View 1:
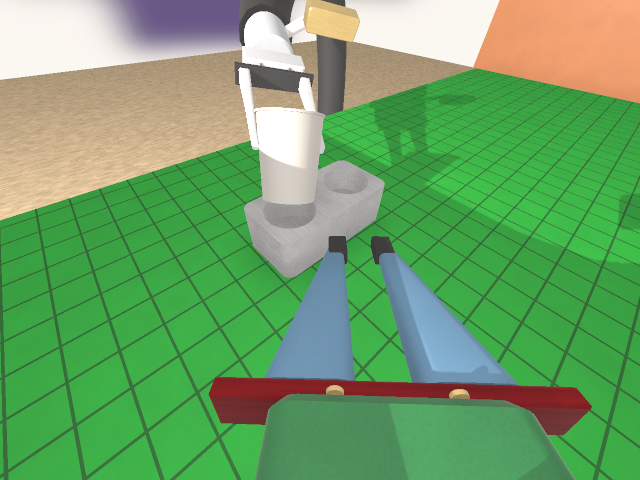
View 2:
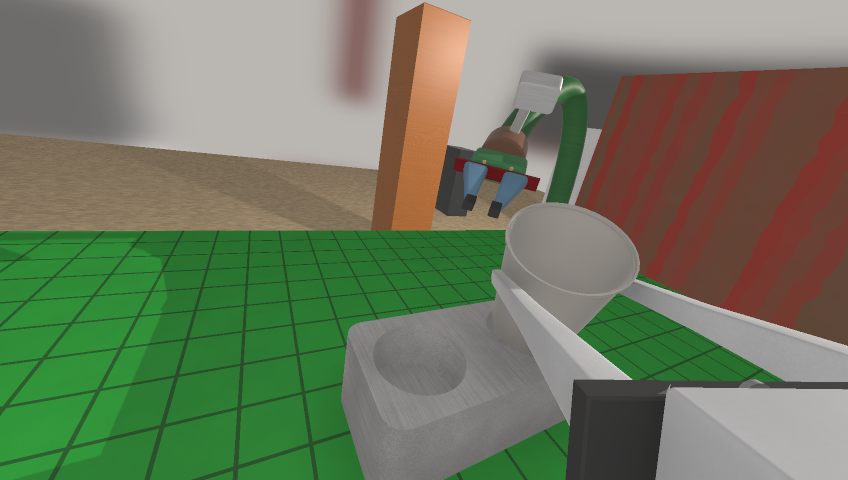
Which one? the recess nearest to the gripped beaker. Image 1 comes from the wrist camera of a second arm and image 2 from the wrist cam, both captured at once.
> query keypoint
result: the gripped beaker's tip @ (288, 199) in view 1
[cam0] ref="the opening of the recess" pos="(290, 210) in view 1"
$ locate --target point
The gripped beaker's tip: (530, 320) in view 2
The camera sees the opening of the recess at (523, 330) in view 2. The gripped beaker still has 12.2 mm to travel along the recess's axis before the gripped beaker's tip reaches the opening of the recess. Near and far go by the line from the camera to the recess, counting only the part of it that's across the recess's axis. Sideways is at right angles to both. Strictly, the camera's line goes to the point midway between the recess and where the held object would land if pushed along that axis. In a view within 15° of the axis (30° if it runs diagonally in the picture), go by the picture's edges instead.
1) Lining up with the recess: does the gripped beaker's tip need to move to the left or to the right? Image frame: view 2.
left
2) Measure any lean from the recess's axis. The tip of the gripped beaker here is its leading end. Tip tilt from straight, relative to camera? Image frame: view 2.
26° away from the camera.
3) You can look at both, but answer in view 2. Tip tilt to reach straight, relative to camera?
26° toward the camera.
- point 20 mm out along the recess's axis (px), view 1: (288, 195)
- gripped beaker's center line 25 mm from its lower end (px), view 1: (289, 174)
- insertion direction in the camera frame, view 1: [-0.02, 0.69, 0.73]
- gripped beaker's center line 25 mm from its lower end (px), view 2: (539, 301)
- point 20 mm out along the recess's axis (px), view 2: (531, 308)
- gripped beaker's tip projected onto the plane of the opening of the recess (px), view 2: (525, 333)
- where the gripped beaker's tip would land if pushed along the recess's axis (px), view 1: (289, 207)
